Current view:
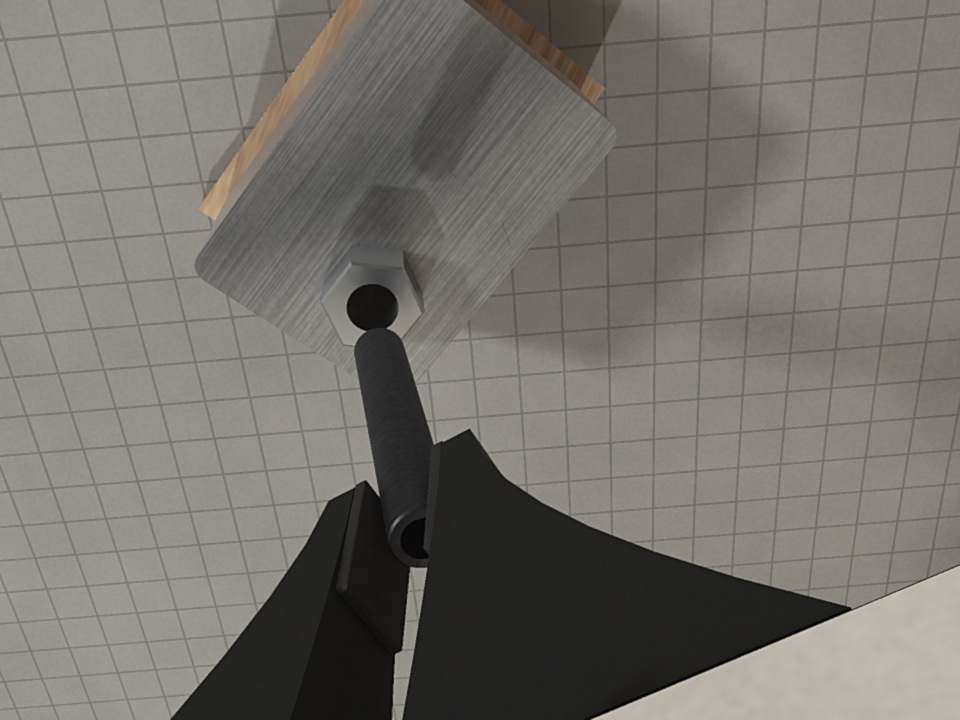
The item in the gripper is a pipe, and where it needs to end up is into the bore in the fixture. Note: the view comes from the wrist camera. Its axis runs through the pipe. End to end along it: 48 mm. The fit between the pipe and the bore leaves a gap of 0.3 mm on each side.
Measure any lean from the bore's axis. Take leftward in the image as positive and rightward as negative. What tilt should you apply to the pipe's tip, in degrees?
-5°
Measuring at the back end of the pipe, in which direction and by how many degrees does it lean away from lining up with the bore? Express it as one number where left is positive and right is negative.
-5°
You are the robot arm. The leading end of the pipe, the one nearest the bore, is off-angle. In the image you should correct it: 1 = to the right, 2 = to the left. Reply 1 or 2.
1
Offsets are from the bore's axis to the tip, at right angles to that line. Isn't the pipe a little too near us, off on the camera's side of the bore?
No
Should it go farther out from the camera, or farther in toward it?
Farther in toward the camera, 2 mm.
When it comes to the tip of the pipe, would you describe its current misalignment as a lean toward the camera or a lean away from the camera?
Away
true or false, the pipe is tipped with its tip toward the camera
false
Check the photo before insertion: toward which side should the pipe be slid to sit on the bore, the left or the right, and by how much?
The left, 1 mm
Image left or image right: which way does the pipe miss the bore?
Image right
